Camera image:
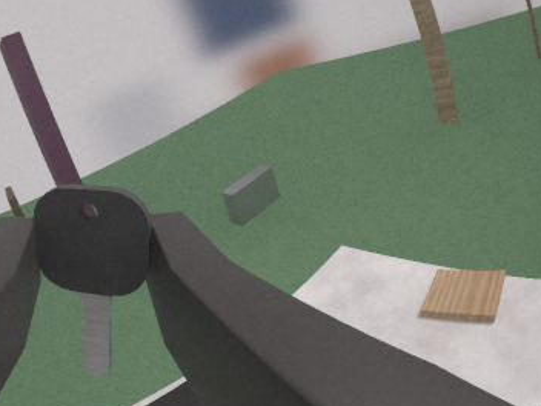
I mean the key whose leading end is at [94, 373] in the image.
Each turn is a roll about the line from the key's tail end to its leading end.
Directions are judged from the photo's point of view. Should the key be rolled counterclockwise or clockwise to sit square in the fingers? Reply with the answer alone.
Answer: counterclockwise
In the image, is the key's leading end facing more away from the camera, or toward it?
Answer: away
